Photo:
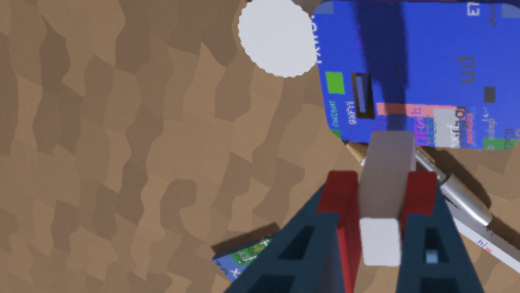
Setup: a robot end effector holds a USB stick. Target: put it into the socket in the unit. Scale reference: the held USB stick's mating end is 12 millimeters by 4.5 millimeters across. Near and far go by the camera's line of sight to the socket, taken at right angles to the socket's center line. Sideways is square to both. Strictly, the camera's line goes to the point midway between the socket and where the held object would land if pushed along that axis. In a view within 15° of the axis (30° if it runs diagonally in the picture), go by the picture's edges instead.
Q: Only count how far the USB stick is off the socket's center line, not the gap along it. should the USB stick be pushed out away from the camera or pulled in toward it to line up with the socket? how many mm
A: pulled in toward the camera, 4 mm
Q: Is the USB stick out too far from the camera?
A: Yes
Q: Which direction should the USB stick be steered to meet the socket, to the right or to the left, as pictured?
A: It should be steered to the left.
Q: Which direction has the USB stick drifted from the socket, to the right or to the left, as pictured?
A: It has drifted to the right.
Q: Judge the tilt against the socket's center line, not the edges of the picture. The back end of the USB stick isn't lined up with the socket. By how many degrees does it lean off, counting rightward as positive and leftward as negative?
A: +6.3°
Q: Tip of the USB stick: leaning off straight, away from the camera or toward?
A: Away
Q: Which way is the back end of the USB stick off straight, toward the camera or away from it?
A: Toward the camera, by 4.0°.
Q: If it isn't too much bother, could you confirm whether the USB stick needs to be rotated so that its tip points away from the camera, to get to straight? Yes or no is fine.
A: No
